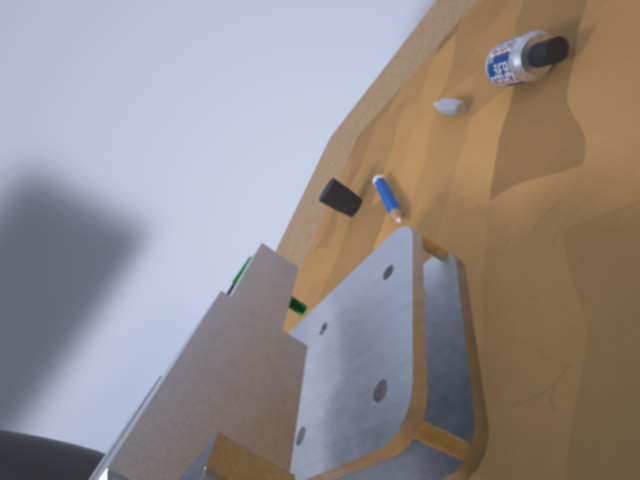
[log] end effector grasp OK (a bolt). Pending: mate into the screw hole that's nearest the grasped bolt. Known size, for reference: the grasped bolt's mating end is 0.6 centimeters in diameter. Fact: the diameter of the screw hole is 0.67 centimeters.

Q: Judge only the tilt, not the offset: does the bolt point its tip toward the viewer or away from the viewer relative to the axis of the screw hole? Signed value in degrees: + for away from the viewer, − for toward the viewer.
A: -3

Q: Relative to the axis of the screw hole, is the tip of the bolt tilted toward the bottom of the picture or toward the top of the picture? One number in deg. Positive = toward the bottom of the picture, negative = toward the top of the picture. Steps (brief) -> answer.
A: Tip at (304, 311)
30 mm back along its center line: (250, 276)
If it were straight, that would be at (247, 281)
The difference has a component of 6.4 px toward the top of the picture
At about 2.23 px/mm, that's 6.4 / 2.23 = 2.9 mm
Its rear end leans asin(2.9 / 30) = 6° that way, so its tip points toward the bottom of the picture
So: 6

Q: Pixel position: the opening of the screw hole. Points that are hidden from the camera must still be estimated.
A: (323, 328)

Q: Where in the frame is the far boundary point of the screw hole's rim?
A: (321, 327)

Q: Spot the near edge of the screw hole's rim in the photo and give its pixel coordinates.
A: (325, 329)

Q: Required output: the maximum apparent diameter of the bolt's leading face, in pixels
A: 12 px

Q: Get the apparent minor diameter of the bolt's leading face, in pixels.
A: 3 px

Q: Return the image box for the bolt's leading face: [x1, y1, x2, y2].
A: [300, 305, 307, 316]

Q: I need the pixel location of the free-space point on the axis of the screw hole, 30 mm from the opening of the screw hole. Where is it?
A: (267, 299)

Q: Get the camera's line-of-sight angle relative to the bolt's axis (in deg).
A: 77°

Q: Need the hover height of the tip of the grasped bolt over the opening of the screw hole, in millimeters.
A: 10.9 mm

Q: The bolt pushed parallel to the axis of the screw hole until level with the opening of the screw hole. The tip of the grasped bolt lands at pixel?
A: (323, 321)

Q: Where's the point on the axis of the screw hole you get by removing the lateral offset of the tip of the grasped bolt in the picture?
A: (303, 318)
